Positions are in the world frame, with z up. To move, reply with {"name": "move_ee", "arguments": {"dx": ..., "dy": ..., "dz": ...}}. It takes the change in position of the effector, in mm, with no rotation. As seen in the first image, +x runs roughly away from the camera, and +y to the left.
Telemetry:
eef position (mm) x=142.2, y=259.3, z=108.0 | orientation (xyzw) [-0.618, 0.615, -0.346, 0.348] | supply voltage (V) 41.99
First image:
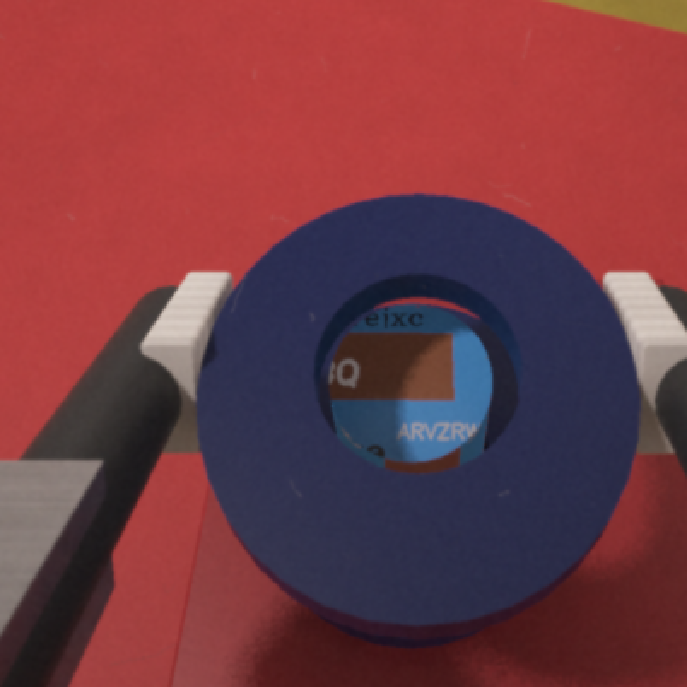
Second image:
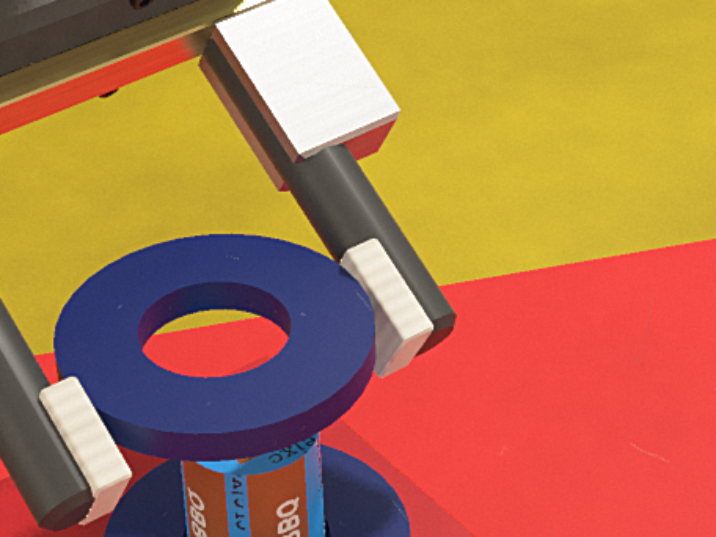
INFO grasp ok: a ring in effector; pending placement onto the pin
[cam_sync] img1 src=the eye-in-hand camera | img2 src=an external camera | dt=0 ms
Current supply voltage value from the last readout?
41.99 V
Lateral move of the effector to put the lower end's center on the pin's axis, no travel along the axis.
{"name": "move_ee", "arguments": {"dx": 7.3, "dy": 1.2, "dz": 0.0}}
